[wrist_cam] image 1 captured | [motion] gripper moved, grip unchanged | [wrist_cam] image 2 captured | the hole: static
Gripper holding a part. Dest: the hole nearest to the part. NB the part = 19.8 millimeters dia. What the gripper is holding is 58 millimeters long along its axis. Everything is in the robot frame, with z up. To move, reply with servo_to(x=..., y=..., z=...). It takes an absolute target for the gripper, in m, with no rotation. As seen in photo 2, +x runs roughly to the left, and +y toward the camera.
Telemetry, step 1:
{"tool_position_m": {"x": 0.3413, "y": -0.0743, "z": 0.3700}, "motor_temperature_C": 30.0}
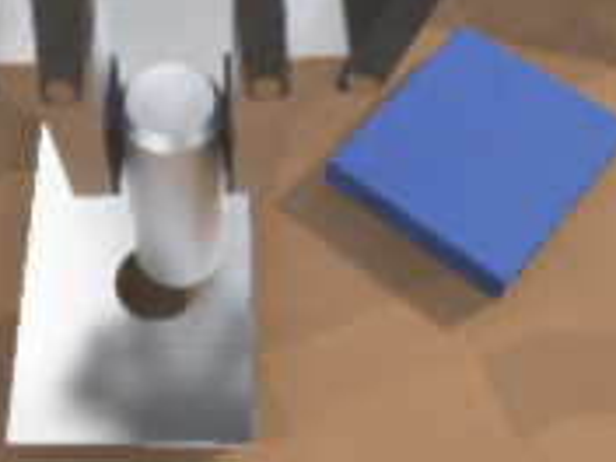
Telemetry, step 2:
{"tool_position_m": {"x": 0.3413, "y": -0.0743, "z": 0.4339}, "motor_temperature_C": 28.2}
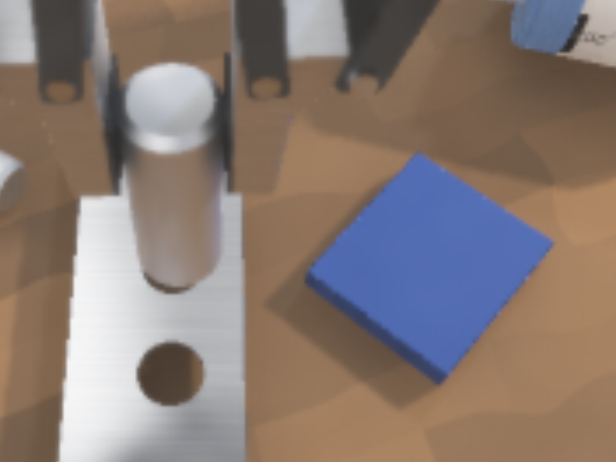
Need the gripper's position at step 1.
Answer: {"x": 0.3413, "y": -0.0743, "z": 0.3700}
